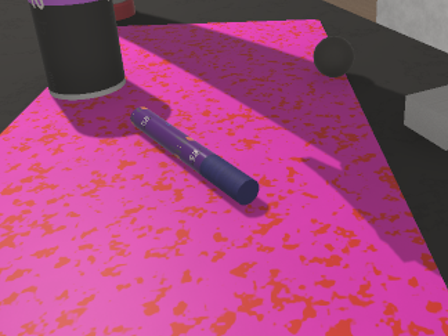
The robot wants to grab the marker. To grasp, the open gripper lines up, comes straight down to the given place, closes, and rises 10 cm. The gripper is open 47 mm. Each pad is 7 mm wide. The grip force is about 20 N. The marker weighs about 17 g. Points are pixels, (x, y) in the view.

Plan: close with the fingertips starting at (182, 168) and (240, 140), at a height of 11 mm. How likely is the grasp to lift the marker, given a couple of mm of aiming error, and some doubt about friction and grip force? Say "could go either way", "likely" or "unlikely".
could go either way
